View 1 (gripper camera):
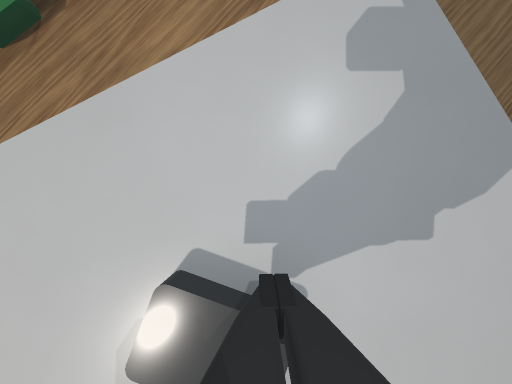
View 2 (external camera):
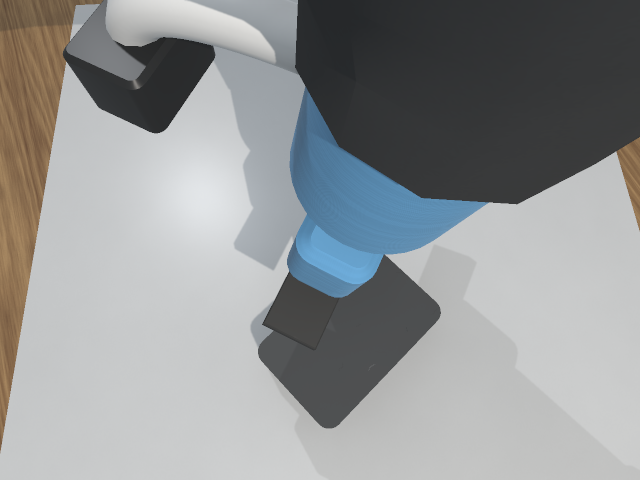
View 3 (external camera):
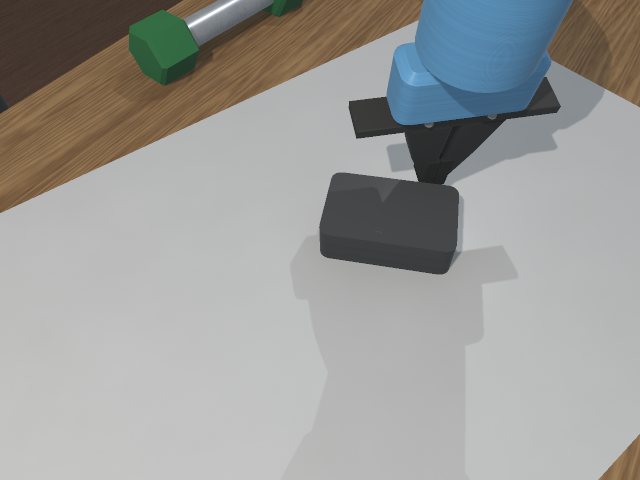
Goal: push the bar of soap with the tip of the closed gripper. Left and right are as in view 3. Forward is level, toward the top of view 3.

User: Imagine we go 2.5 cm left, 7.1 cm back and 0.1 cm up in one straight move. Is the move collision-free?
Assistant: No
